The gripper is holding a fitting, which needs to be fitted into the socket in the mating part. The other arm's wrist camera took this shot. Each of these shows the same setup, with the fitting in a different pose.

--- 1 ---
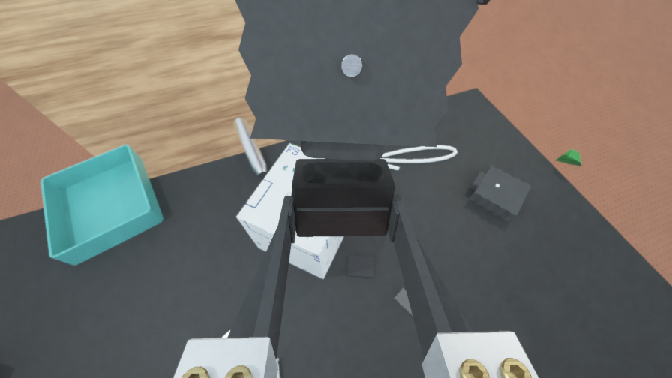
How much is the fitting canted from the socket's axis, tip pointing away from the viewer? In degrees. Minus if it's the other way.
-1
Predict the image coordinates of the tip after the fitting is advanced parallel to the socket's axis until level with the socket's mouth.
(341, 168)
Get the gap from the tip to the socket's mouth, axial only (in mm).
7.1

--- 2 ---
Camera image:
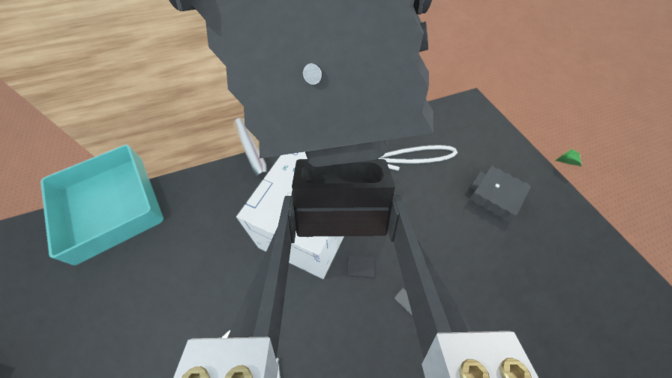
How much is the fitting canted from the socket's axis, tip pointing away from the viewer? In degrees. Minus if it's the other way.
-4
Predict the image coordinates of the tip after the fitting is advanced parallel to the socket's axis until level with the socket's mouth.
(347, 169)
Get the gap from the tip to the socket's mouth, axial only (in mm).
5.9

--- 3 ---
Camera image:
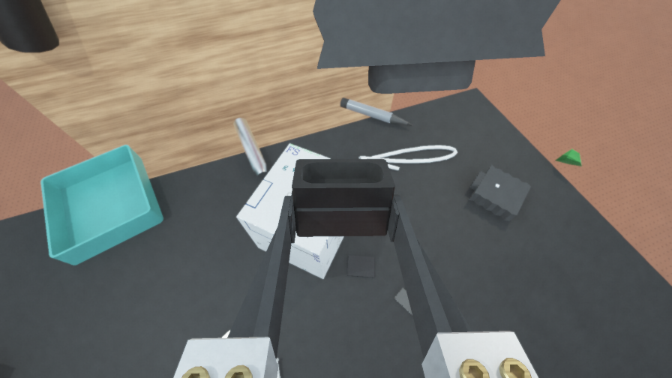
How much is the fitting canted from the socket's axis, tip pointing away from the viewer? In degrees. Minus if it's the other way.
-7
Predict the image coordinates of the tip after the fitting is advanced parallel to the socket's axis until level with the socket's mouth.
(402, 173)
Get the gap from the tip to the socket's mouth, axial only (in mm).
29.8

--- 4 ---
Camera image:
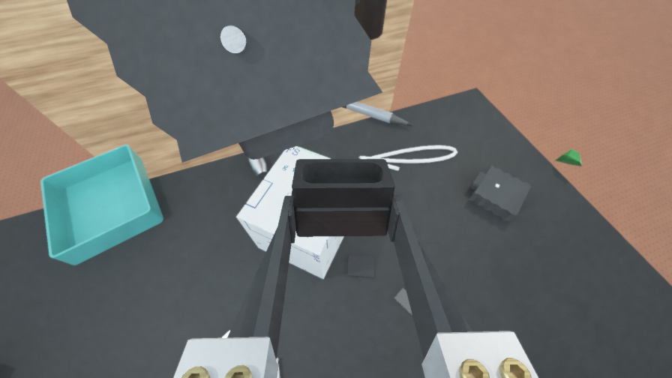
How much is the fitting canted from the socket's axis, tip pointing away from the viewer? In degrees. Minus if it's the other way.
-2
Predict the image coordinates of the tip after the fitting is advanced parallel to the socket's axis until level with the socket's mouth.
(294, 180)
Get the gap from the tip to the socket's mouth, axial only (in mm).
15.3

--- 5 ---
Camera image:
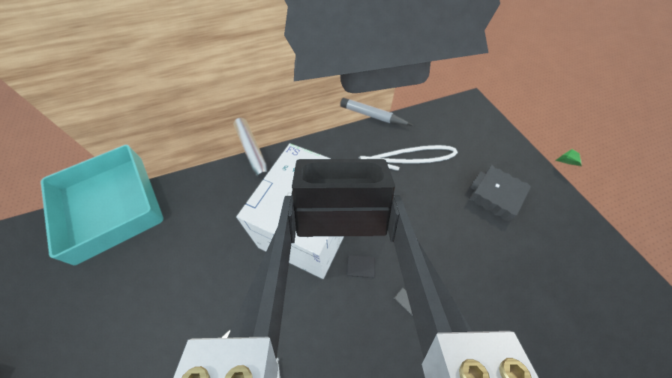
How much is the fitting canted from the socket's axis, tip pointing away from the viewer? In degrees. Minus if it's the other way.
6
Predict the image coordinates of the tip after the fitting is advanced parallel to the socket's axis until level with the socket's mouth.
(375, 155)
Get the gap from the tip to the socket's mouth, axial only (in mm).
28.1

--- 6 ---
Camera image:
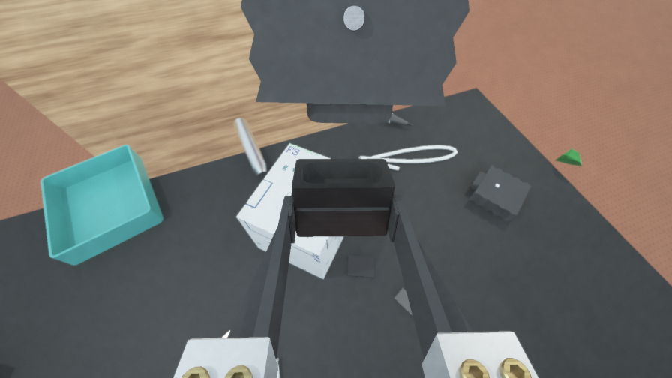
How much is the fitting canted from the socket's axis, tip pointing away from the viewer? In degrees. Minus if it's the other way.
0
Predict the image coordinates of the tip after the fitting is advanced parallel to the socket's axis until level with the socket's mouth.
(347, 160)
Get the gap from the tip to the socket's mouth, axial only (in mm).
17.4

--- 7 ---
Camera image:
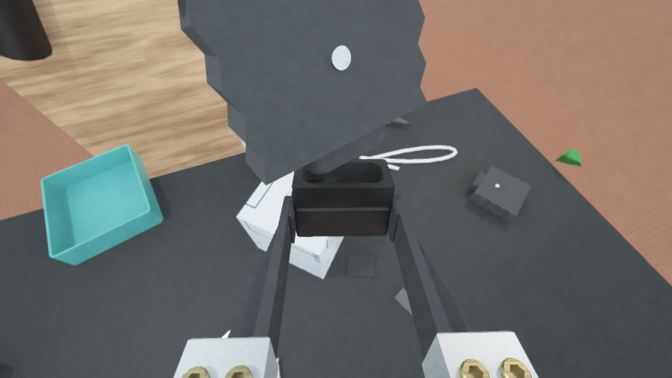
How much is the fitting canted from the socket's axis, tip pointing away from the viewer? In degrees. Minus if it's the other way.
1
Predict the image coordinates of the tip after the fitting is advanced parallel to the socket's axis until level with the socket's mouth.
(343, 175)
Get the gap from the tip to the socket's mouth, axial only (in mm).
9.5

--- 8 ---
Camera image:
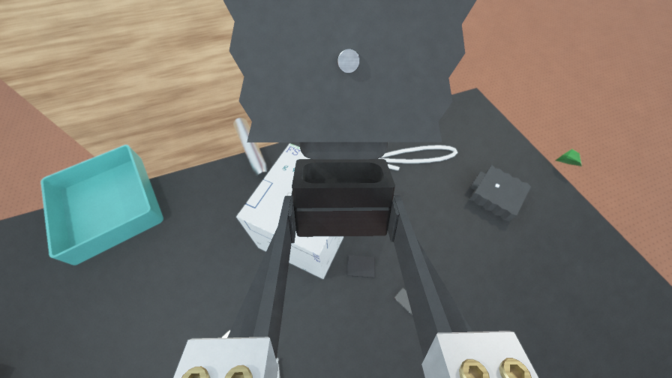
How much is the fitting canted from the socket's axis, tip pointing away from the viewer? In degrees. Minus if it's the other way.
0
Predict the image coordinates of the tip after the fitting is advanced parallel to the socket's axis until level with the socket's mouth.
(342, 172)
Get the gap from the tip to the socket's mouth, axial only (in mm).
8.9
